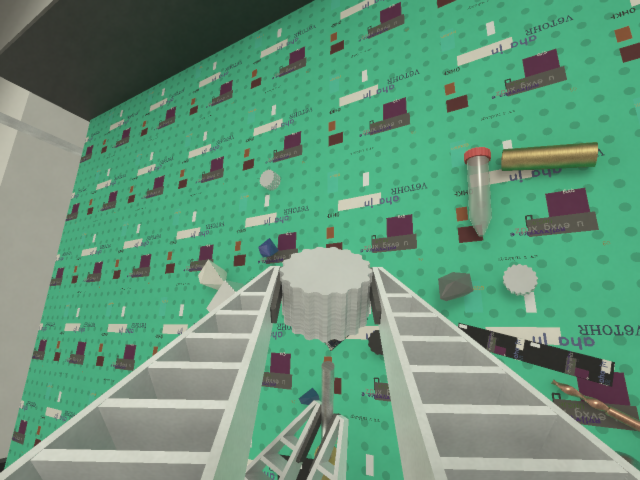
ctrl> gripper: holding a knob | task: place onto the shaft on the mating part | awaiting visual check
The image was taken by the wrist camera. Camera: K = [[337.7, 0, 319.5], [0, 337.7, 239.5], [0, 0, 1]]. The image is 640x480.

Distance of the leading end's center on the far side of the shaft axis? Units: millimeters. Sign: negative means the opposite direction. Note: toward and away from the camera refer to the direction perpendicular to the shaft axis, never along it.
-0.5

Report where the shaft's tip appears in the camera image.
[327, 366]

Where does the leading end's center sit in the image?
[325, 311]

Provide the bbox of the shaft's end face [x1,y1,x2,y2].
[321, 361, 334, 371]

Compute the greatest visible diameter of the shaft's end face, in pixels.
13

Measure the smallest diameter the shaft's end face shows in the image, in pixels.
10

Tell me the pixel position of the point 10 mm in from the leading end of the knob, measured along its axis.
[325, 288]

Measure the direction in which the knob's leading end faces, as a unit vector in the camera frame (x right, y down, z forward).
[0.00, 0.90, 0.44]

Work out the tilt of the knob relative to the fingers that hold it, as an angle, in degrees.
90

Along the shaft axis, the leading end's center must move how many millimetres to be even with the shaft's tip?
27.1 mm

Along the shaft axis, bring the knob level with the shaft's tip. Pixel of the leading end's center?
[325, 366]
